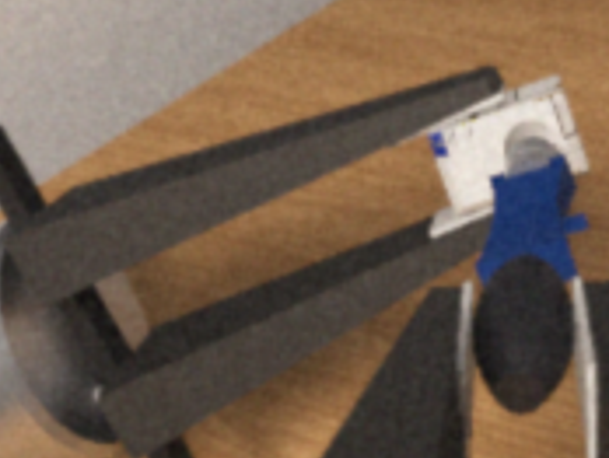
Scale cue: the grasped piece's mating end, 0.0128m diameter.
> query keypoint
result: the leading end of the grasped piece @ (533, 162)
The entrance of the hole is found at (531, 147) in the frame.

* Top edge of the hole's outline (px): (531, 119)
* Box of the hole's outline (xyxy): [503, 120, 559, 174]
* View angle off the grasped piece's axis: 25°
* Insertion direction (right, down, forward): [-0.03, -0.20, 0.98]
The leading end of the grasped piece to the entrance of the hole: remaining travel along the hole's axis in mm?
Can't tell exactly from this far: roughly 8 to 36 mm. A closer look would help.
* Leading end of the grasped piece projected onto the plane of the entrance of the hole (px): (531, 129)
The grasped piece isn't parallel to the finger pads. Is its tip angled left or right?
Right
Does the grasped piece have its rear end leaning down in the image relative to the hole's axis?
Yes
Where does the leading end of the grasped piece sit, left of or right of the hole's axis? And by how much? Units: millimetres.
Left, 0.1 mm
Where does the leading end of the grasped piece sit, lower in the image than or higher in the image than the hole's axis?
Higher
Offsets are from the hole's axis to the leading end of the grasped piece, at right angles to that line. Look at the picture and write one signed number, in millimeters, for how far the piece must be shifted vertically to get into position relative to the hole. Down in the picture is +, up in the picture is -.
+4.4 mm
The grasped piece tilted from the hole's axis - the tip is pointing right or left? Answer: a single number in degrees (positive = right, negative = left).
3
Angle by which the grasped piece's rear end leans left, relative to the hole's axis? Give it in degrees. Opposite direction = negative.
3
